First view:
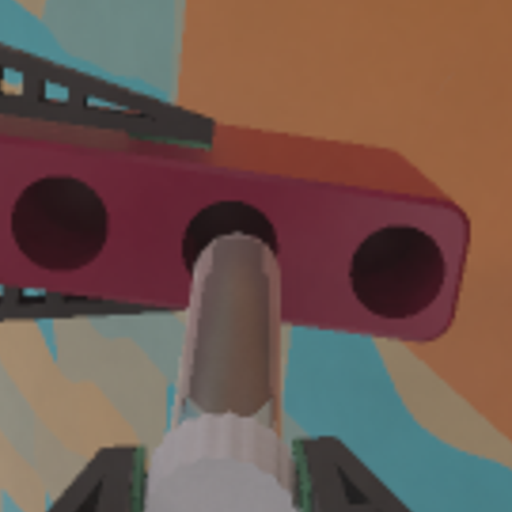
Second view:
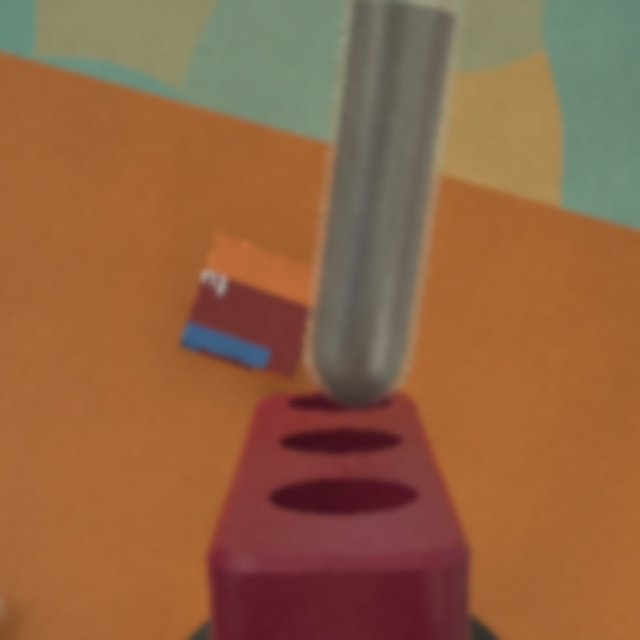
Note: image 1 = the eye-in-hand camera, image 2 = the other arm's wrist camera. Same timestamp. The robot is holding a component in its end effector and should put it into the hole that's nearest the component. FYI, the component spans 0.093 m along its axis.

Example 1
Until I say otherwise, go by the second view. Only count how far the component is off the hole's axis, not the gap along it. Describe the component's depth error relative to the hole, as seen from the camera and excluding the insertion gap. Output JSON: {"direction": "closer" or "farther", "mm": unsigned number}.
{"direction": "farther", "mm": 1.6}
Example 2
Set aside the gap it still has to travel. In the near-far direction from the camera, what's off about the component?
It's too far from the camera.
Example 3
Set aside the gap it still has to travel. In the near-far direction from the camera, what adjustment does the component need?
Move it nearer the camera.
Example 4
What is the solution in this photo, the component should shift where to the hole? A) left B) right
A
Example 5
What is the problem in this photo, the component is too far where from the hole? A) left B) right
B
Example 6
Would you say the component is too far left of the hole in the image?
No
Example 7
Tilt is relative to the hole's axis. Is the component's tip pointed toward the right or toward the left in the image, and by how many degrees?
Toward the left, 9°
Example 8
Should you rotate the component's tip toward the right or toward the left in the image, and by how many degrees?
Toward the right, 9°
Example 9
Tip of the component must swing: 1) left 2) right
2
